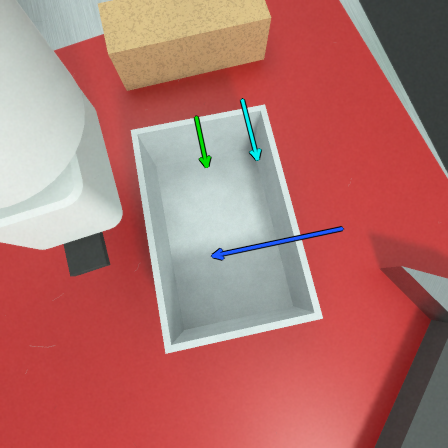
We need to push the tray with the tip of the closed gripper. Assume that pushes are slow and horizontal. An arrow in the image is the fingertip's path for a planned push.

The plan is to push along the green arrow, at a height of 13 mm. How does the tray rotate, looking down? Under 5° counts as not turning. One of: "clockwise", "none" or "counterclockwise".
none
